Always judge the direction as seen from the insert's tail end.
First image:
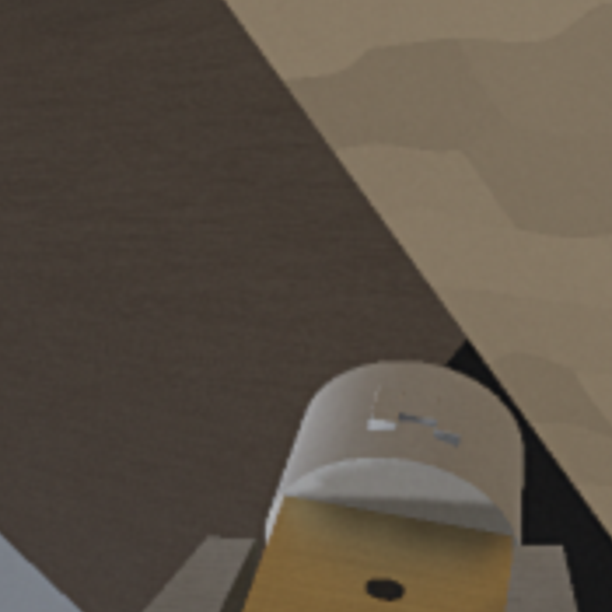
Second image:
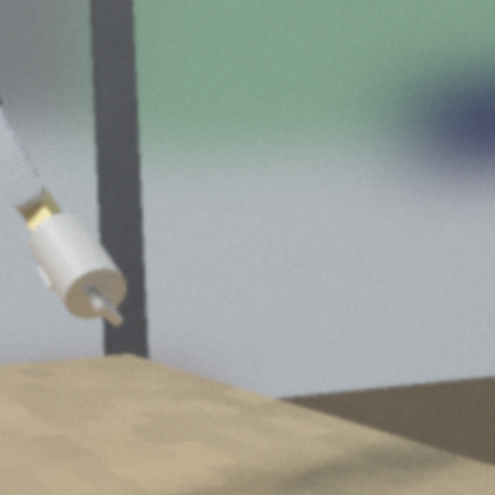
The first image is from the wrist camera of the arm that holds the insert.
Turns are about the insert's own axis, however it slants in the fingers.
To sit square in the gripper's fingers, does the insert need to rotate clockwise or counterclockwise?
Counterclockwise
